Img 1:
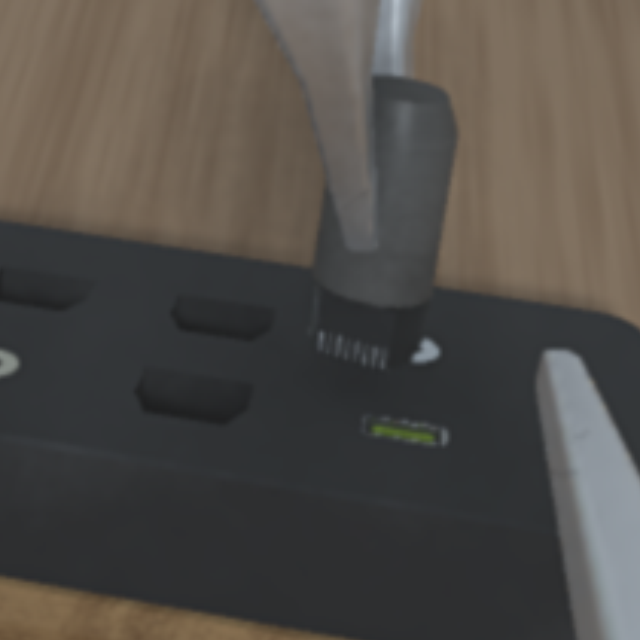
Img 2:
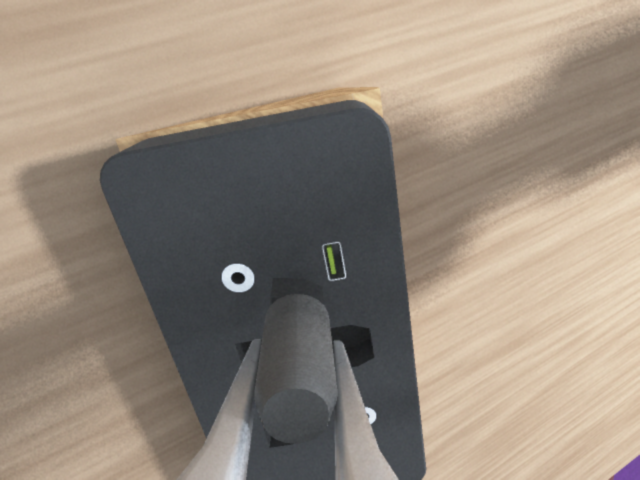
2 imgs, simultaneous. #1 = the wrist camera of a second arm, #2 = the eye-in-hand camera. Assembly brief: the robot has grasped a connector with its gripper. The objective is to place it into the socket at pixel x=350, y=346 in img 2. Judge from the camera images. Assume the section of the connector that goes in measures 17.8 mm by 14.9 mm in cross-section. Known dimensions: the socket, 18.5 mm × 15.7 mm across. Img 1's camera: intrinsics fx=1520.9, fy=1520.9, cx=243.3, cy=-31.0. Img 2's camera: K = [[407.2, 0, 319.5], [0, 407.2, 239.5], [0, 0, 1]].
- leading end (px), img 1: (362, 344)
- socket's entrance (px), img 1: (192, 396)
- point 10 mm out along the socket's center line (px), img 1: (198, 339)
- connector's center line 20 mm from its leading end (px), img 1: (379, 234)
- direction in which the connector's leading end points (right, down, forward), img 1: [-0.13, 0.97, 0.22]
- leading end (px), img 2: (297, 303)
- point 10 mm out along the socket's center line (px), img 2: (353, 366)
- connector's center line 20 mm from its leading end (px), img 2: (296, 342)
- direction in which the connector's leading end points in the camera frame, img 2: [-0.04, -0.38, 0.92]
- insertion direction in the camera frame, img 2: [-0.02, -0.41, 0.91]
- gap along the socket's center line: 7.3 mm
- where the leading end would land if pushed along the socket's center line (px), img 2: (298, 291)
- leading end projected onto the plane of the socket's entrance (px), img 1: (356, 384)
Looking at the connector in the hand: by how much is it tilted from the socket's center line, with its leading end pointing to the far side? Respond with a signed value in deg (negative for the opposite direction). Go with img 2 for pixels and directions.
2
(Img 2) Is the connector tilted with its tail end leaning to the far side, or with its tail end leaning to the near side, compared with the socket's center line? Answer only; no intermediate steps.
near side
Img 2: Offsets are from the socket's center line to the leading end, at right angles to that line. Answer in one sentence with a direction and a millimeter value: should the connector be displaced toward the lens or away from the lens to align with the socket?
It should be displaced 24.1 mm away from the lens.
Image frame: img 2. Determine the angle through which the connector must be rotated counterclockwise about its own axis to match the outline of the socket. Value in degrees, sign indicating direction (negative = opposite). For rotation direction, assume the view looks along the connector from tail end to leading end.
12
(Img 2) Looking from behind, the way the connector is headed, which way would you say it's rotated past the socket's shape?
Clockwise.
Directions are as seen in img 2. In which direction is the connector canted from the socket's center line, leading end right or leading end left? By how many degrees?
1° left
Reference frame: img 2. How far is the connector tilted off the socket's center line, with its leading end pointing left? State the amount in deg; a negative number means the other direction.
1
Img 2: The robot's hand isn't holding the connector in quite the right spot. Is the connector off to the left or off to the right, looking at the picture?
It's off to the left.
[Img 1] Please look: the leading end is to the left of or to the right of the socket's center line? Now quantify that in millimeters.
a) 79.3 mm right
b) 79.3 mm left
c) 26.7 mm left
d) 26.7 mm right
d
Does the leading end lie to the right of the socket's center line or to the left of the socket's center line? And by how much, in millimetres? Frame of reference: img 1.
26.7 mm right
